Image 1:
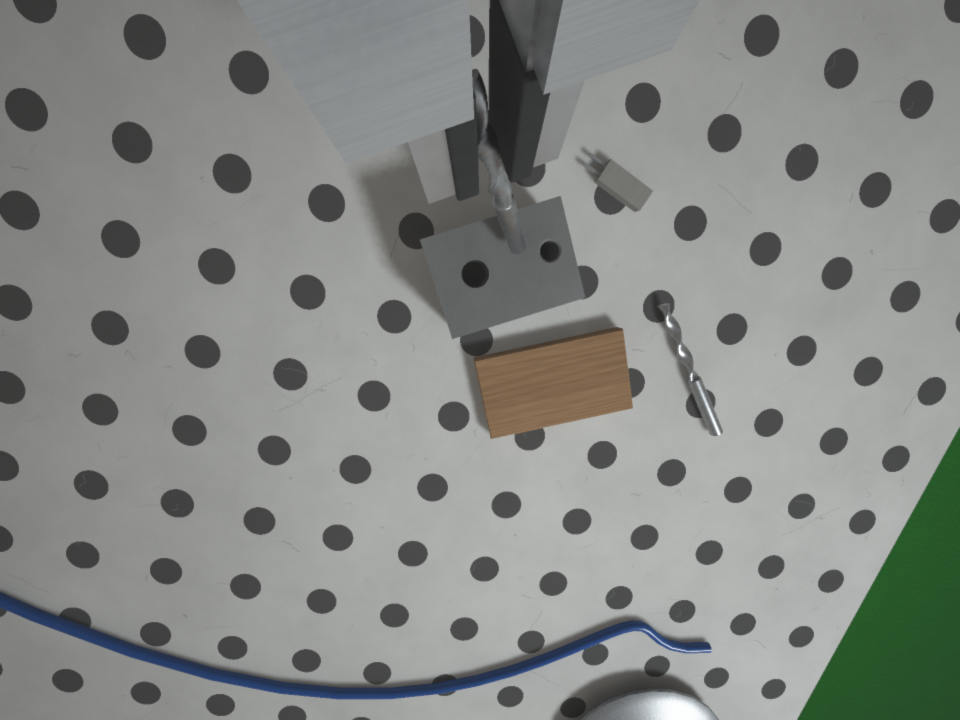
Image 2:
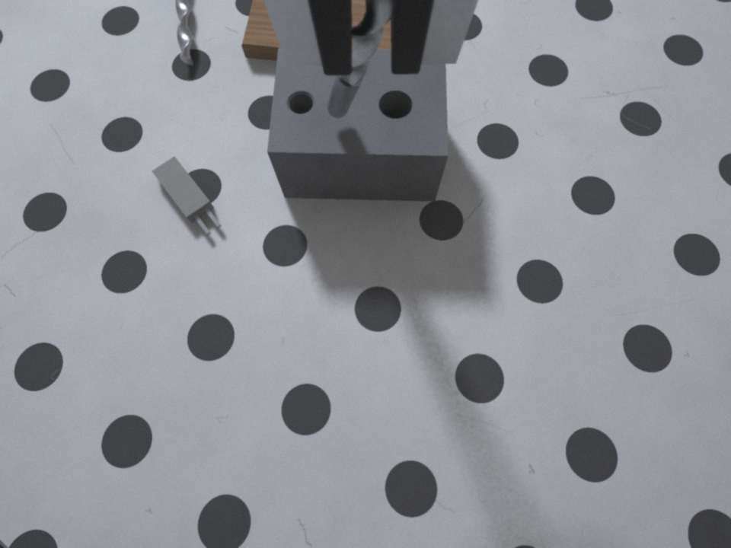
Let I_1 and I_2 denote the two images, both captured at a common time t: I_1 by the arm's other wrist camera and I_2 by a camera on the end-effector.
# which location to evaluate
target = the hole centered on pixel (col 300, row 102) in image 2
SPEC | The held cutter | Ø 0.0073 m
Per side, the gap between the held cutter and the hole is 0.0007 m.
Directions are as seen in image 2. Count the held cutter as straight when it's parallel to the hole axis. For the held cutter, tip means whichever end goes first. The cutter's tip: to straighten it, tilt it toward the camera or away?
Toward, by 24.7°.

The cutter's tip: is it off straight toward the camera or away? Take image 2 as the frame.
Away, by 24.7°.

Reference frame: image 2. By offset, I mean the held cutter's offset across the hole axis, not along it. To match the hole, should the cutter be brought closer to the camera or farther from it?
Farther

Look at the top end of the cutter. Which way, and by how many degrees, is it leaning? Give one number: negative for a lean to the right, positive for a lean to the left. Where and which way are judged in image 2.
-5.5°

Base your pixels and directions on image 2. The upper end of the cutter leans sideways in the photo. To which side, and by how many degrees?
Right, 5.5°

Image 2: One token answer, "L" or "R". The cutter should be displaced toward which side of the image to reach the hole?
L
